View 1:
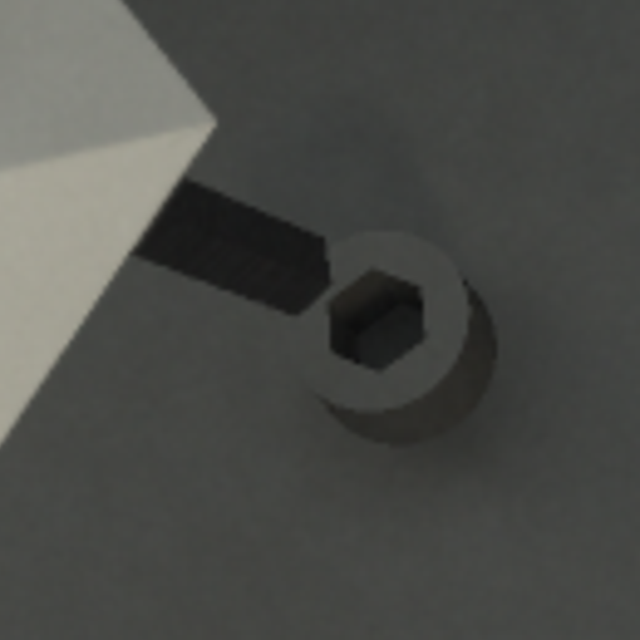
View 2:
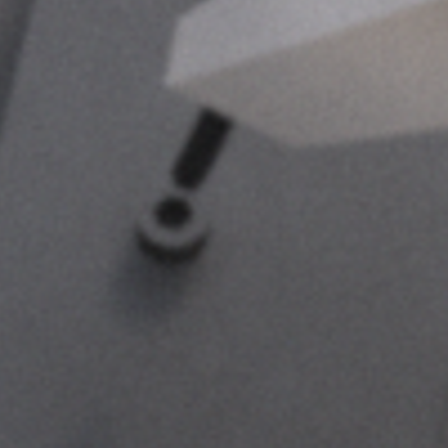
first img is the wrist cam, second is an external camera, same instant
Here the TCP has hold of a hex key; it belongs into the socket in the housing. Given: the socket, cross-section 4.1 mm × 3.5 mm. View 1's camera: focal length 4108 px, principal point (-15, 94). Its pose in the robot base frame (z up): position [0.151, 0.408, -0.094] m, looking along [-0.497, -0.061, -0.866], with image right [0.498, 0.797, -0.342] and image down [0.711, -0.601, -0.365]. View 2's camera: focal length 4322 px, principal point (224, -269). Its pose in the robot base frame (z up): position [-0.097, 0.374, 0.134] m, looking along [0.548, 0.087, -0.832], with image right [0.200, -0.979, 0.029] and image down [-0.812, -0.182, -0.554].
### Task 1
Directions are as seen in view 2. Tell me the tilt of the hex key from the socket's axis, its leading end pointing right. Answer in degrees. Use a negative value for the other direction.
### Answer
-12

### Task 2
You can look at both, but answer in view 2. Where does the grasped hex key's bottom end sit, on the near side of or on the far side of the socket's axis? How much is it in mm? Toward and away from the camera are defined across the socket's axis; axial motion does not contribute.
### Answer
0.2 mm to the near side
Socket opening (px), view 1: (376, 320)
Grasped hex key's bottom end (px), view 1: (293, 271)
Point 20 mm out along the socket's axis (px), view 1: (215, 123)
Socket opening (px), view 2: (173, 213)
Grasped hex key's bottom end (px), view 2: (187, 178)
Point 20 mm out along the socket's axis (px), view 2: (177, 111)
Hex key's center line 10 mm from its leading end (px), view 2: (212, 128)
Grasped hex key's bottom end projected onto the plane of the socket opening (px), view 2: (185, 215)
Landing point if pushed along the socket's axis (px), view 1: (350, 339)

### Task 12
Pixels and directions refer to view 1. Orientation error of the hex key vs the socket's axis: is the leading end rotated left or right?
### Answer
Right
